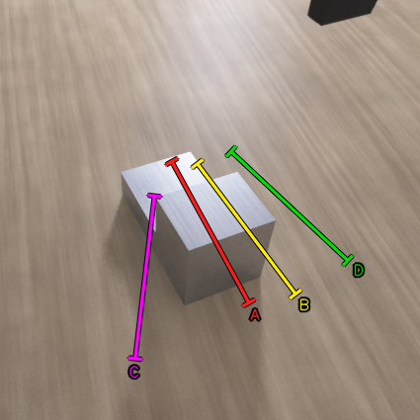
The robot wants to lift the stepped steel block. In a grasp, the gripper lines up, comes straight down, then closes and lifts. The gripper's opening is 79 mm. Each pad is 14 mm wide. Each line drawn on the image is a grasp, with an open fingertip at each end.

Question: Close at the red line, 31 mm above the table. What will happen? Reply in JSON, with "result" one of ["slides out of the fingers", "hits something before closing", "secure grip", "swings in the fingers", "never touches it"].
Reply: {"result": "secure grip"}
